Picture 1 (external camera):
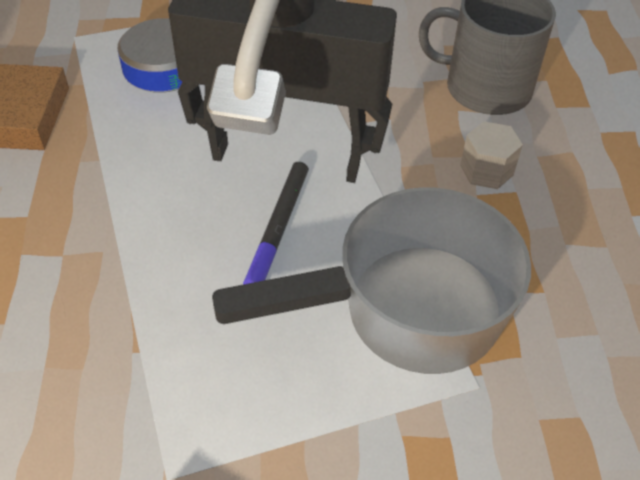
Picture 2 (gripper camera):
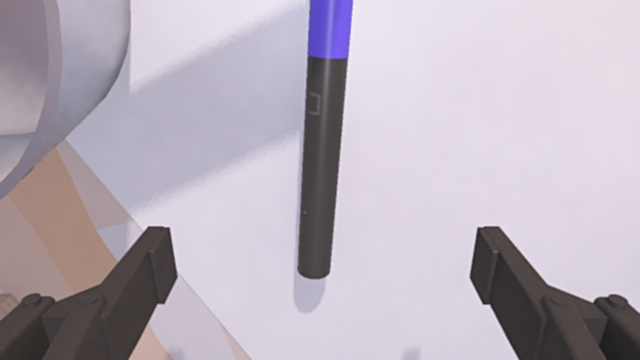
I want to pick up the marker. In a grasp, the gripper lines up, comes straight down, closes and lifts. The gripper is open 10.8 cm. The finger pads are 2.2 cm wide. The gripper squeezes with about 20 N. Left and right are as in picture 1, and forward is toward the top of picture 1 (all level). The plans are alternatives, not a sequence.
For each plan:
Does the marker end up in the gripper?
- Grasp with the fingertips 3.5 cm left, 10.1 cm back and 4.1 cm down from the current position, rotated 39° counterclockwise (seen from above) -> No.
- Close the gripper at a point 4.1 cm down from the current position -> Yes.
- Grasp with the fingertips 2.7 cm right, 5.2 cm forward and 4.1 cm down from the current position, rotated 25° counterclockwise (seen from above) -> No.
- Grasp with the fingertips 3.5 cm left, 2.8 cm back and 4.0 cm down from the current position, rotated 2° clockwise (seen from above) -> Yes.
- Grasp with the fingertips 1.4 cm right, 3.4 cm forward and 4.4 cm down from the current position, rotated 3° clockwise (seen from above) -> Yes.
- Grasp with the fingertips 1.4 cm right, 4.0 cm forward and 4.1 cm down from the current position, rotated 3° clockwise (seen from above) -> Yes.
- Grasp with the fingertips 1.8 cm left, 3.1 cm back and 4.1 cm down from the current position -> Yes.
